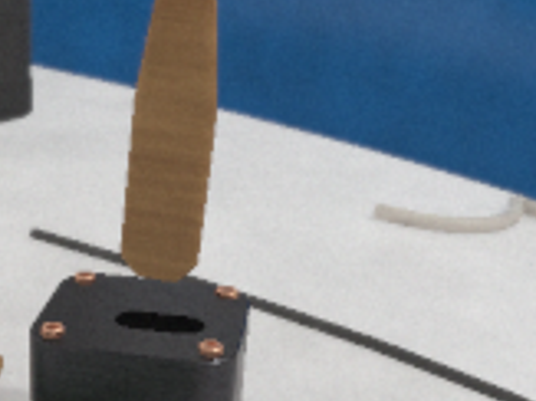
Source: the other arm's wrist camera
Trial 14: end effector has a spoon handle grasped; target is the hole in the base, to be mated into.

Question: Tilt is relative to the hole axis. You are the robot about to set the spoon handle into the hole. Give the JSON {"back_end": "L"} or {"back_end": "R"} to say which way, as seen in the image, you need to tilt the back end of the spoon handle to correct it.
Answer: {"back_end": "L"}

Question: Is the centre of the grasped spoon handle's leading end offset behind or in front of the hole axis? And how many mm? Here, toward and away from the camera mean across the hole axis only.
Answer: 1.9 mm in front

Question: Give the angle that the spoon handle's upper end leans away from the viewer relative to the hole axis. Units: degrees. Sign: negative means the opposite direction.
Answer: -3.3
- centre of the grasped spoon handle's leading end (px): [156, 275]
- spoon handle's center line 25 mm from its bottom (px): [169, 159]
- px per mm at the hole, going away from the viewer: 2.0
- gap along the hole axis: 11.4 mm
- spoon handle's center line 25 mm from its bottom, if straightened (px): [161, 156]
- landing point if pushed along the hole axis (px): [154, 326]
